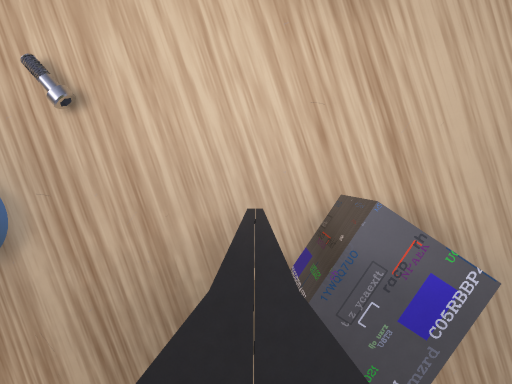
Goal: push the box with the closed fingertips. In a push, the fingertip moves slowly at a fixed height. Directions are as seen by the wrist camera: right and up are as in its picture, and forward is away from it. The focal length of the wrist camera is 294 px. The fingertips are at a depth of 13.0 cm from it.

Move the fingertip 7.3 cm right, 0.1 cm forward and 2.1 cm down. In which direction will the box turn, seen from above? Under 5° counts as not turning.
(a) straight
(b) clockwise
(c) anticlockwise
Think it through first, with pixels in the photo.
The push goes from (255, 214) to (419, 261).
In the photo, it goes mostly right.
The center of mass is at (370, 286). Projected to the push's height, it's at (386, 301).
The push's line passes above the center of mass.
Pushing right, above the center of mass, turns it clockwise.
Answer: b
